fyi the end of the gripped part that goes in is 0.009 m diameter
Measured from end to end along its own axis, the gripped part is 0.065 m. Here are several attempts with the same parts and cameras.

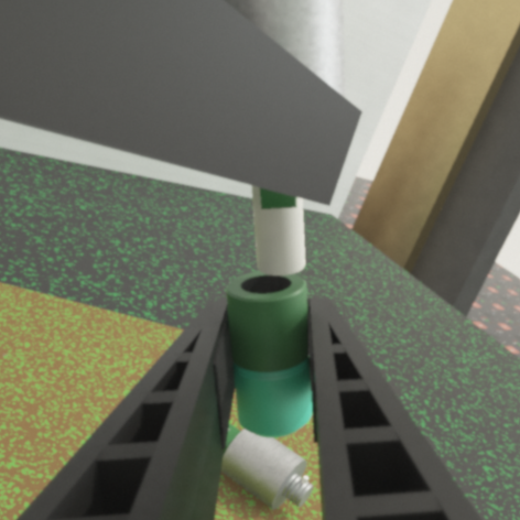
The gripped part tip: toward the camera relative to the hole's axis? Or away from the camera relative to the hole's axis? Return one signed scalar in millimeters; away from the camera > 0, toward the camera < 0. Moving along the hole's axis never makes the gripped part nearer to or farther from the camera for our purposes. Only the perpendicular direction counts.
1.7
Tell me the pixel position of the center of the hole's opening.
(266, 284)

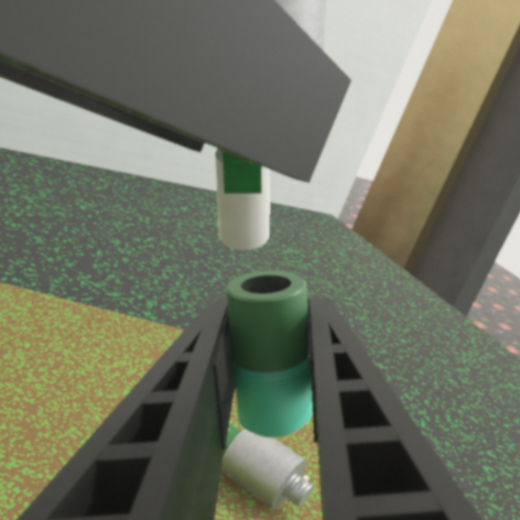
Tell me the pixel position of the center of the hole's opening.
(266, 284)

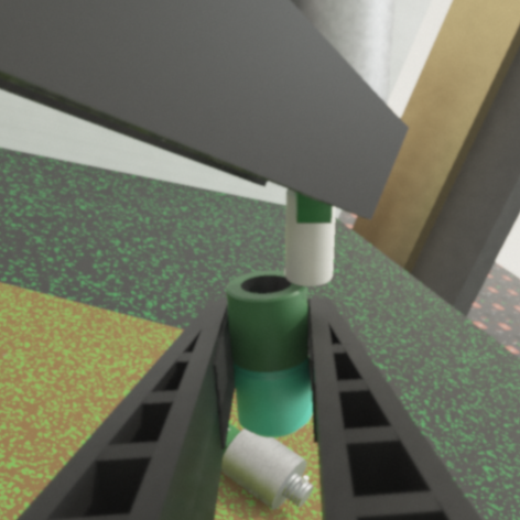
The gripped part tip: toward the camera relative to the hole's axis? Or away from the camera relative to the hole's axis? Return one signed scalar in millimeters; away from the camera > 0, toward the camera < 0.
1.4
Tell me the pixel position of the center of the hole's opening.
(266, 284)

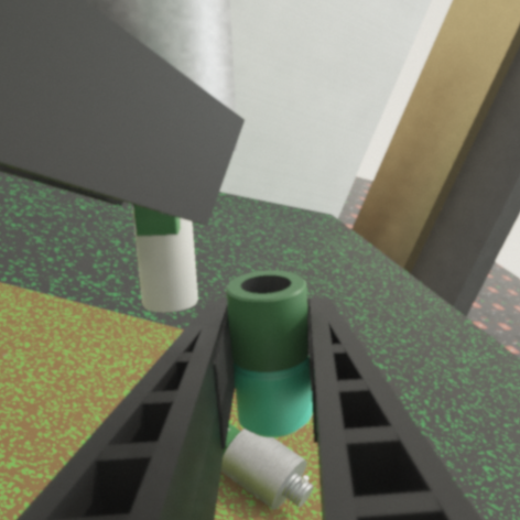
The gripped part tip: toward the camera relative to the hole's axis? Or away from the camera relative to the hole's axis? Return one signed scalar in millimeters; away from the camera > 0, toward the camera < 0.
-9.7
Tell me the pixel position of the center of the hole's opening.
(266, 284)

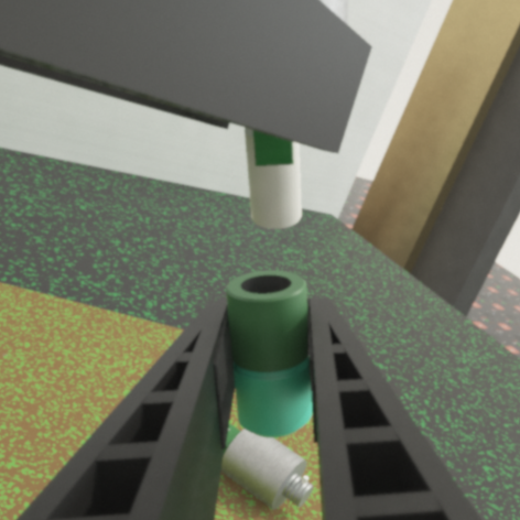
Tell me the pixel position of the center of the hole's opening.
(266, 284)

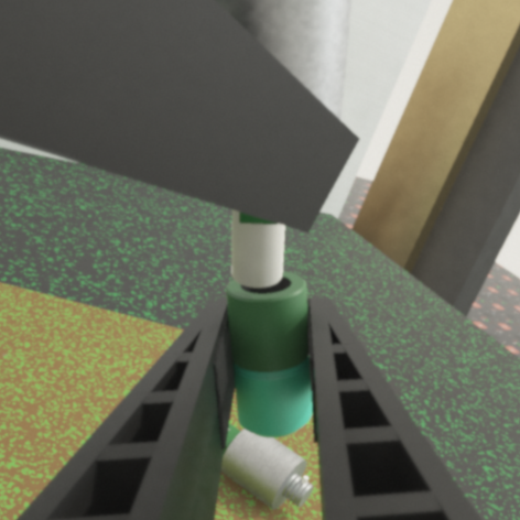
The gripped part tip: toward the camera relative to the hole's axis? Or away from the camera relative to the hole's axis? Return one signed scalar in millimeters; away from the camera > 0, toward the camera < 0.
-4.3
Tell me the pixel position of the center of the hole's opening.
(266, 284)

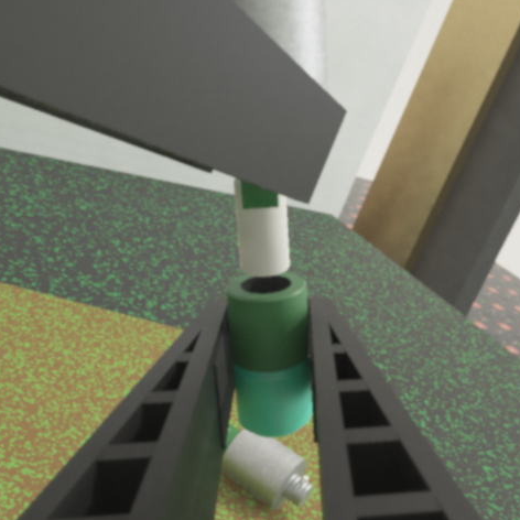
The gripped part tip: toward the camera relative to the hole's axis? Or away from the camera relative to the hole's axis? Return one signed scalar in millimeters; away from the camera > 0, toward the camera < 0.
0.0
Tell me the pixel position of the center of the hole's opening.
(266, 284)

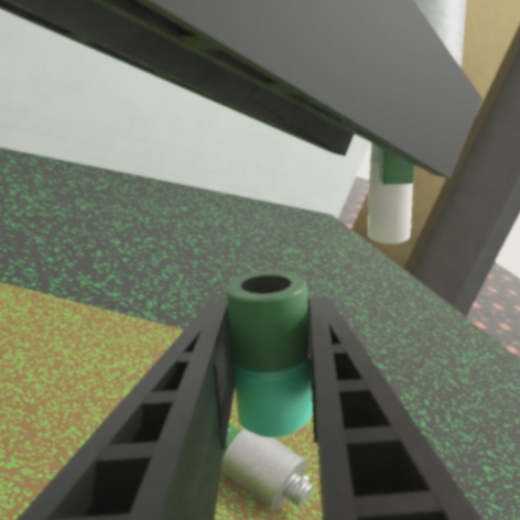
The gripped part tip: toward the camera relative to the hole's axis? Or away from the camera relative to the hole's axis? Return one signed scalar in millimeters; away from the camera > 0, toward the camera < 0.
19.2
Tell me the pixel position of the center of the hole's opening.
(266, 284)
